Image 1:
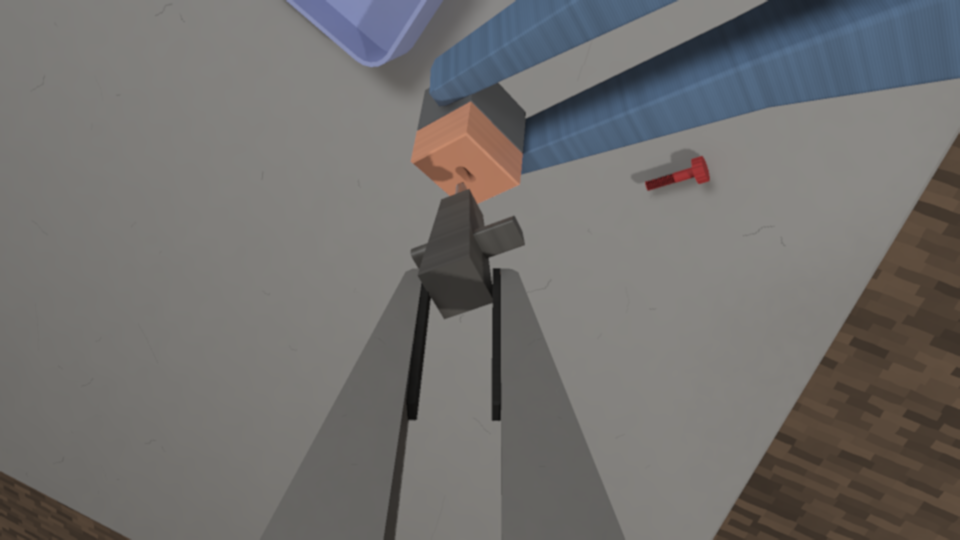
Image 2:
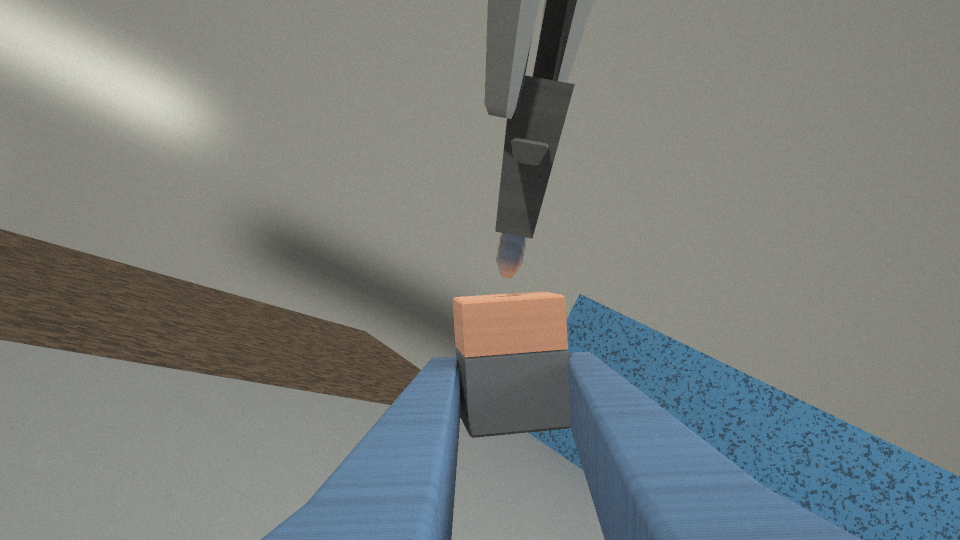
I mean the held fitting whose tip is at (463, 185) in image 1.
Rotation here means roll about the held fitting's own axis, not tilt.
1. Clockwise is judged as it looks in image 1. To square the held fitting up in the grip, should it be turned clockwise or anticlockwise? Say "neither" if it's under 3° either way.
clockwise
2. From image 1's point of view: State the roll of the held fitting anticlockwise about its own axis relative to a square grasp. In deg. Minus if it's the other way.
24
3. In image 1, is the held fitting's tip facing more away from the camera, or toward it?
away
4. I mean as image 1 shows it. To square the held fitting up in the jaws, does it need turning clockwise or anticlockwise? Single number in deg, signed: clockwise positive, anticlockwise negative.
24
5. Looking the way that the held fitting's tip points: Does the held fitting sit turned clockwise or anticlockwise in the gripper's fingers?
anticlockwise
